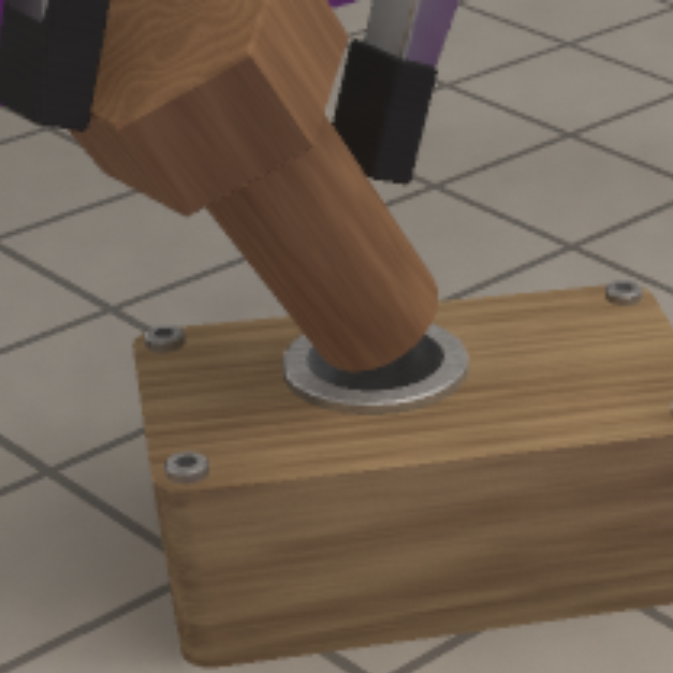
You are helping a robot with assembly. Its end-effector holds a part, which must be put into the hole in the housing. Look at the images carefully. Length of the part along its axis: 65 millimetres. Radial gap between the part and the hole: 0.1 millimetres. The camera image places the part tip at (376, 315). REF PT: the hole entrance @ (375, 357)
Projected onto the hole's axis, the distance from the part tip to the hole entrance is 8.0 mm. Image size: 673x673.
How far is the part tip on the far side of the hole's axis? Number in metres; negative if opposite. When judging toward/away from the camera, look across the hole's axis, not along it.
-0.001
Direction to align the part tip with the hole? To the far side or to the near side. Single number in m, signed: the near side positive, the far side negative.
-0.001
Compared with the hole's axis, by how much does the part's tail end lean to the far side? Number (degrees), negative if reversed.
-20
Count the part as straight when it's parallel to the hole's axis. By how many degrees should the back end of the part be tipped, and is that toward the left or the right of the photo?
24°, toward the right.
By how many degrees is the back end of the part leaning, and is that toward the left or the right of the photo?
24°, toward the left.
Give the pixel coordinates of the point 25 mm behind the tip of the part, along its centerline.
(301, 212)
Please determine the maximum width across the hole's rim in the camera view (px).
137 px
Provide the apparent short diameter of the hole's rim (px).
65 px
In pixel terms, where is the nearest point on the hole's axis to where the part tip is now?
(372, 313)
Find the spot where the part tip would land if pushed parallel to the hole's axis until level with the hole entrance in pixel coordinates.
(379, 358)
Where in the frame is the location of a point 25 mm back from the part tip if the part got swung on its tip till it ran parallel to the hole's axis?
(365, 168)
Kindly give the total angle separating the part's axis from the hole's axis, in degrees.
30°
